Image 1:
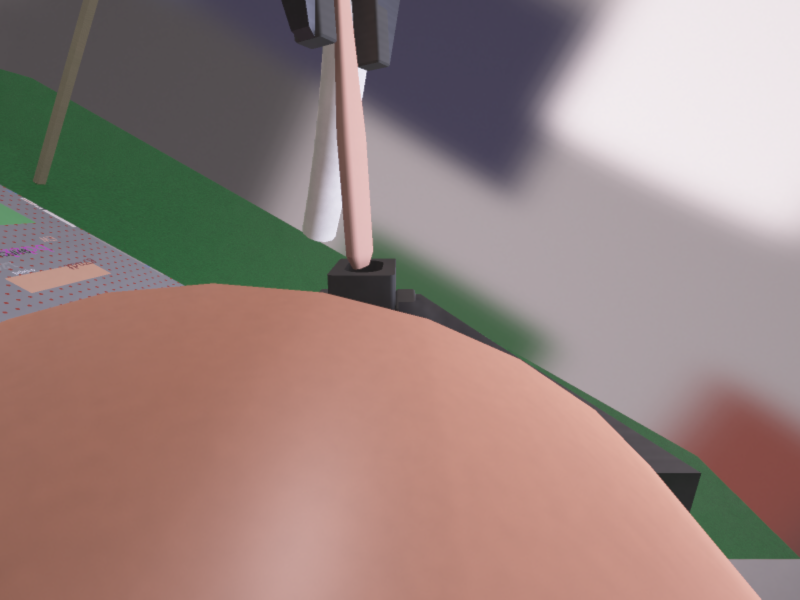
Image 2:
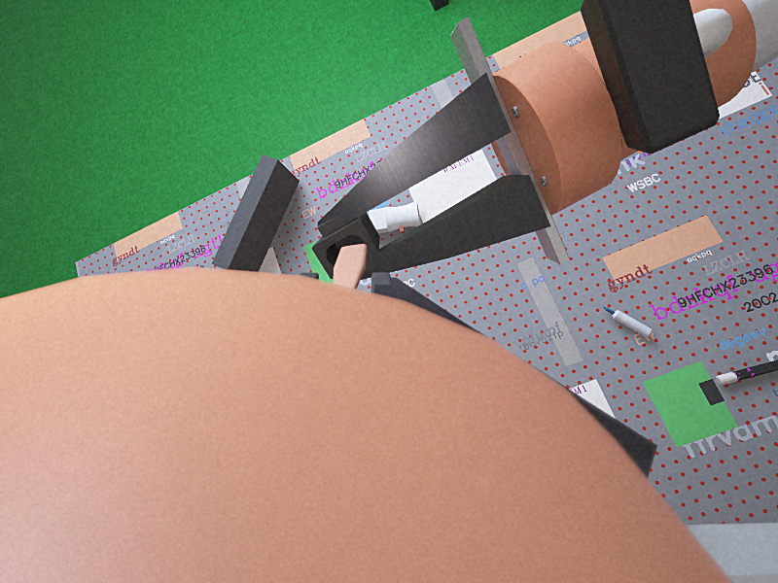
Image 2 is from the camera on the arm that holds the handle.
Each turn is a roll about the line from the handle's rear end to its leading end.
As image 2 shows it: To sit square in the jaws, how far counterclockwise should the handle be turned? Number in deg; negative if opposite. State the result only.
-8
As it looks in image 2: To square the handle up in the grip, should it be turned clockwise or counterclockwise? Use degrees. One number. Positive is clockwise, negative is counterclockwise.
+8
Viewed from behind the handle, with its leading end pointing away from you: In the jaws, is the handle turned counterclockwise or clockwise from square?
counterclockwise
